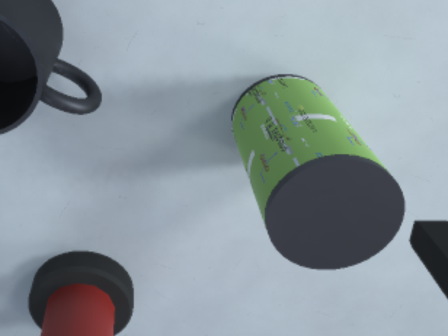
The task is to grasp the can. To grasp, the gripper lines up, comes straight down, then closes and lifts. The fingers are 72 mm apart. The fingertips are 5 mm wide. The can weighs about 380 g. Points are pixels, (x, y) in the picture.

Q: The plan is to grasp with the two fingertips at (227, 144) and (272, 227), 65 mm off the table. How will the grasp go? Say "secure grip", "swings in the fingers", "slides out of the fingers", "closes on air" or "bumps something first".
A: slides out of the fingers
